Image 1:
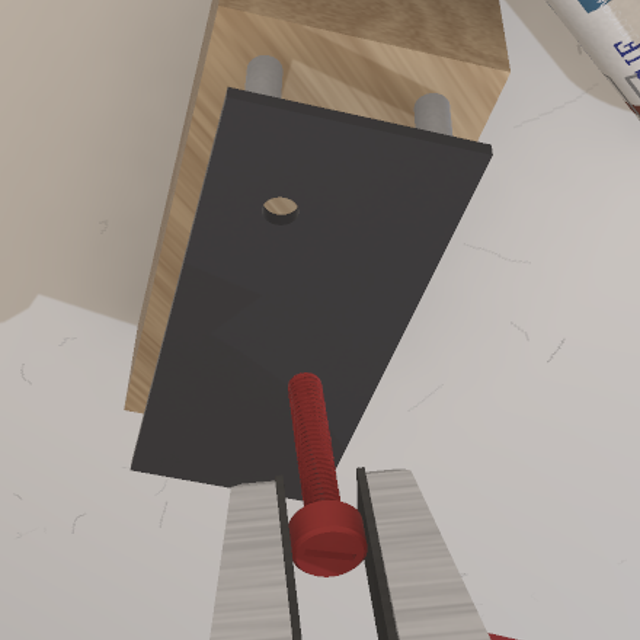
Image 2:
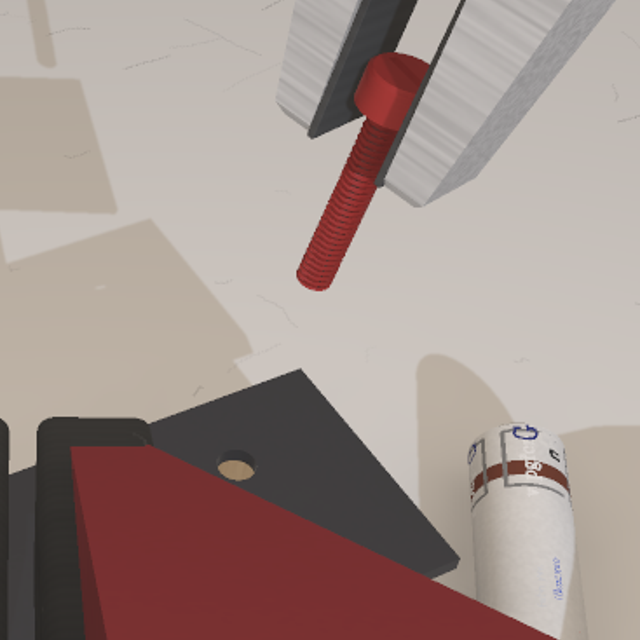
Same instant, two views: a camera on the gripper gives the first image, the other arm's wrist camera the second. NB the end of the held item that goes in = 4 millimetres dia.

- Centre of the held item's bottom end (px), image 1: (304, 384)
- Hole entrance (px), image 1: (280, 211)
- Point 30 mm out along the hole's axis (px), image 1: (270, 378)
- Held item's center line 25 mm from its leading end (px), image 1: (329, 549)
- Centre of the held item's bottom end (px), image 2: (312, 279)
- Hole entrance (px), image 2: (236, 464)
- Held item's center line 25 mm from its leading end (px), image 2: (405, 79)
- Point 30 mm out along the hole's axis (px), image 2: (264, 291)
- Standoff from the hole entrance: 33.0 mm
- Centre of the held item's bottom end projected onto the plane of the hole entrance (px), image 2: (274, 473)
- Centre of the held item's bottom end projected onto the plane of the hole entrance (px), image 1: (310, 196)
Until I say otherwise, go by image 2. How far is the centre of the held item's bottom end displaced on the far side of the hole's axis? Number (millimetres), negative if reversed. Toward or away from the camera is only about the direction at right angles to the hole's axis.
-0.3
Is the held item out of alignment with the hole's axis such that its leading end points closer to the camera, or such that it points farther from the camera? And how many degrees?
Closer, 3°
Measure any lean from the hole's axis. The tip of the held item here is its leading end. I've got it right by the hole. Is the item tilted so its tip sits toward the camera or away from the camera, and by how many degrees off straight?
Tip toward the camera, 3°
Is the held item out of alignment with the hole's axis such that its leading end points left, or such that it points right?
Left
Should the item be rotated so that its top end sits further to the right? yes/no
no
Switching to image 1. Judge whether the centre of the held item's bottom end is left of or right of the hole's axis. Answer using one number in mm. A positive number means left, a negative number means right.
-4.0
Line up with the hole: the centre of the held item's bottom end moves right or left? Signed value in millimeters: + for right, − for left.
-4.0
